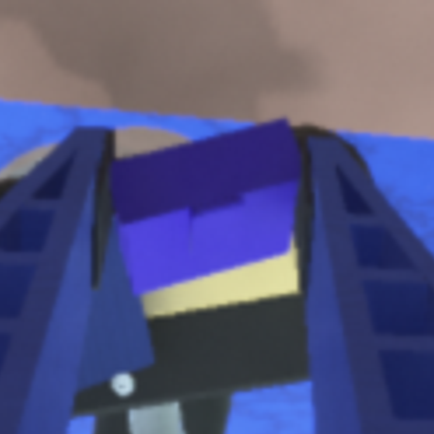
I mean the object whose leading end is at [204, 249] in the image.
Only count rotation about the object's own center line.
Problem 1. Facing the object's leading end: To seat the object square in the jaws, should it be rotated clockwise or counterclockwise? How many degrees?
19° counterclockwise
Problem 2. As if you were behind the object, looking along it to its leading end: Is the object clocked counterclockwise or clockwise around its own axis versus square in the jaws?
counterclockwise
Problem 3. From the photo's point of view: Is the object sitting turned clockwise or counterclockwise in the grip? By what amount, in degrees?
19° counterclockwise
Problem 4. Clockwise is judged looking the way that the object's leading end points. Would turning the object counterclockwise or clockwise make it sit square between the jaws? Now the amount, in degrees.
19° clockwise
